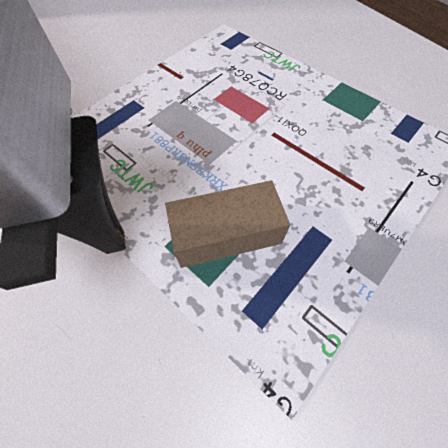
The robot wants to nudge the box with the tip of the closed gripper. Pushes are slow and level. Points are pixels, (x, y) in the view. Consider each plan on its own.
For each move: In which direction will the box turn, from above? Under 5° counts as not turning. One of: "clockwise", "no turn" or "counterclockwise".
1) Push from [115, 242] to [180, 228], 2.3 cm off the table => no turn
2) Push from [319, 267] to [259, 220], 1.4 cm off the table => counterclockwise
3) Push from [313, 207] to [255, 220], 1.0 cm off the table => no turn
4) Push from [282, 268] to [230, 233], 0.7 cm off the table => counterclockwise
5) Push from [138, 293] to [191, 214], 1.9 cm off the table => clockwise
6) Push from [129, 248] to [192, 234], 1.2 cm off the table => no turn
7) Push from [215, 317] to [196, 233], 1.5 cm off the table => clockwise
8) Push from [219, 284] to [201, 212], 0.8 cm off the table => clockwise
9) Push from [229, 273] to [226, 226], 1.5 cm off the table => no turn
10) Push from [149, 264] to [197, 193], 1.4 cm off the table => clockwise
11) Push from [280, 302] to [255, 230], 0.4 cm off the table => counterclockwise
